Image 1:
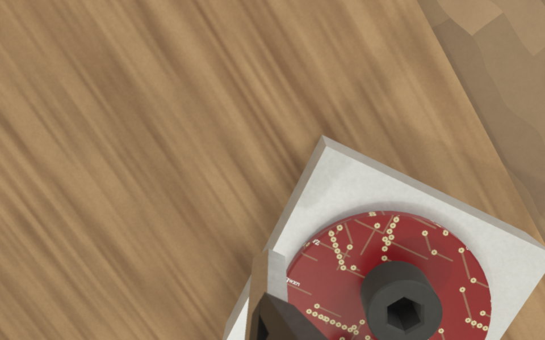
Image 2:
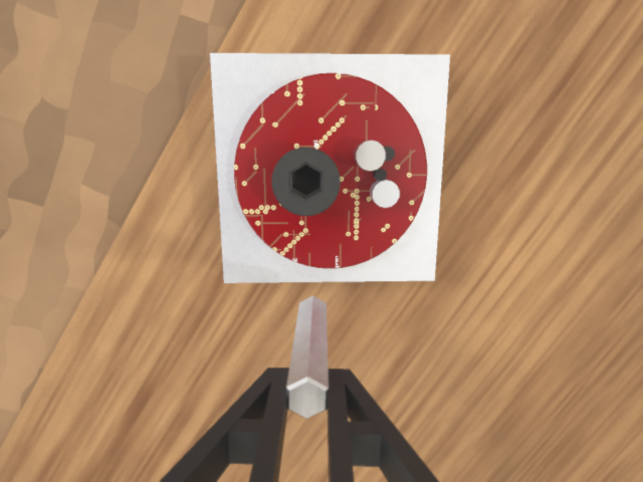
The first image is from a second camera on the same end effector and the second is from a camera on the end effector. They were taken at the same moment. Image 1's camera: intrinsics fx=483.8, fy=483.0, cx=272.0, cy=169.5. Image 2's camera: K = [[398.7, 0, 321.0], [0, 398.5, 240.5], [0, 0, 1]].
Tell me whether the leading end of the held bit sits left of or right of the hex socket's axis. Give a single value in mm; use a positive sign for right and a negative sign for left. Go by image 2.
+1.5
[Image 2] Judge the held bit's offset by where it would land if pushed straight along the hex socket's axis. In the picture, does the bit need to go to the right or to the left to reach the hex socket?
It needs to go to the left.
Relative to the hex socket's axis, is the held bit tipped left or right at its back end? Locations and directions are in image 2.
Left
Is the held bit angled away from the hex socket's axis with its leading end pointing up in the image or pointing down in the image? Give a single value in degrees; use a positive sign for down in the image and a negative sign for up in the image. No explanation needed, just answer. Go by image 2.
+1
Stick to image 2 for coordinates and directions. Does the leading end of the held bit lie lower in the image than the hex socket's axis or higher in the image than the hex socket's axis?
Lower
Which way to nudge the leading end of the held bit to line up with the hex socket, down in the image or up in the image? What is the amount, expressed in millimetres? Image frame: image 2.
33.7 mm up
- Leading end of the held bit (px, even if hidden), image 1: (269, 264)
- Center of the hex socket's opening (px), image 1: (404, 315)
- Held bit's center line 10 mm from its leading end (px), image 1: (269, 284)
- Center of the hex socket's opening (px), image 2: (306, 182)
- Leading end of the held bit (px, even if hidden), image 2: (312, 309)
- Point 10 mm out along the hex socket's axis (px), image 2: (305, 186)
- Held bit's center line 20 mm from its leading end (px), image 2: (310, 344)
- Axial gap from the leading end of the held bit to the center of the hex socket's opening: 2.1 mm
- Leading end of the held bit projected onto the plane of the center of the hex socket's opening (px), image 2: (312, 306)
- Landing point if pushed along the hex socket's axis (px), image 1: (270, 260)
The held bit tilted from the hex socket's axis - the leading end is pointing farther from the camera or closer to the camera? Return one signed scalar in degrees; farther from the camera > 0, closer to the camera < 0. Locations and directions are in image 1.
+1
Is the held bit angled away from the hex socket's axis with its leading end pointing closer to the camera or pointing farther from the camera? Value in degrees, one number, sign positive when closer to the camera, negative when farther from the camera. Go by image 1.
-1
